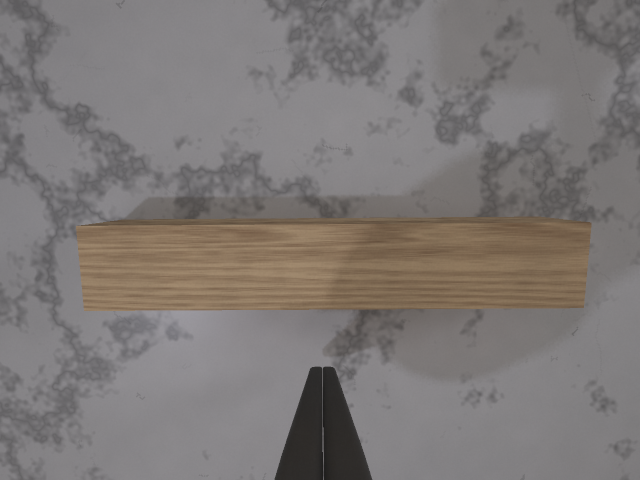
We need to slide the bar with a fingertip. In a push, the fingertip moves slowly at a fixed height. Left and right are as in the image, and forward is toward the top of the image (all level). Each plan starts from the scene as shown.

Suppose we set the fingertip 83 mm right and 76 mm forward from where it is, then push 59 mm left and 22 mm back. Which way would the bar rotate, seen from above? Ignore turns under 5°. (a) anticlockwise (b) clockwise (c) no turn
b

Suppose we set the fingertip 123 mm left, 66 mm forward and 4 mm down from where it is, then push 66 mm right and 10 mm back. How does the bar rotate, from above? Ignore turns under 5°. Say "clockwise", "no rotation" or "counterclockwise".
no rotation

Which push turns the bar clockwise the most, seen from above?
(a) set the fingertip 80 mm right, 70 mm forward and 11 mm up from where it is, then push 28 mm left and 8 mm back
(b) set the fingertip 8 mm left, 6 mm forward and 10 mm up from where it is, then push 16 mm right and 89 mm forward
(b)

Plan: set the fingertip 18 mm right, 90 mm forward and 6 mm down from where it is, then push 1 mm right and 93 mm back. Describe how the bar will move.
It slides, and turns clockwise by about 40° (seen from above).

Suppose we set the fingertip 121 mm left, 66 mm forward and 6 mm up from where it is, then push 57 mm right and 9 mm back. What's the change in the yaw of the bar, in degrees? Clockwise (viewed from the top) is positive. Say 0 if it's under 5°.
0

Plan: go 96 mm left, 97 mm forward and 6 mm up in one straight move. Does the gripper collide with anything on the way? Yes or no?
Yes

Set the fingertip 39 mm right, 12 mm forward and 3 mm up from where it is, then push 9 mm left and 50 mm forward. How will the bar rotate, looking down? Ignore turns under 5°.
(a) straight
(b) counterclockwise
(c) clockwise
b

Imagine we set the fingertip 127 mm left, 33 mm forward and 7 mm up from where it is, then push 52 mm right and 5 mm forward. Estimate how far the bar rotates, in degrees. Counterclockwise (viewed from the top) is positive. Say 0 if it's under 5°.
0

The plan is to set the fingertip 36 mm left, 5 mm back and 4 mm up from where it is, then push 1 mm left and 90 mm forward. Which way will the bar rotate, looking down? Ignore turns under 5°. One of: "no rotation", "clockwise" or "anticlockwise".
clockwise

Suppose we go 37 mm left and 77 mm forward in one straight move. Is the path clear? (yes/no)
no

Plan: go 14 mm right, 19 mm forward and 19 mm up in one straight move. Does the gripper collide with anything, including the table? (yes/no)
no

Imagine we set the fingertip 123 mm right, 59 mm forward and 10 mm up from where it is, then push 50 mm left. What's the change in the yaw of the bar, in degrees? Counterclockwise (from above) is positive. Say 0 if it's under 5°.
0

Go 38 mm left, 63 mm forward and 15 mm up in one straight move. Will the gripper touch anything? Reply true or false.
true
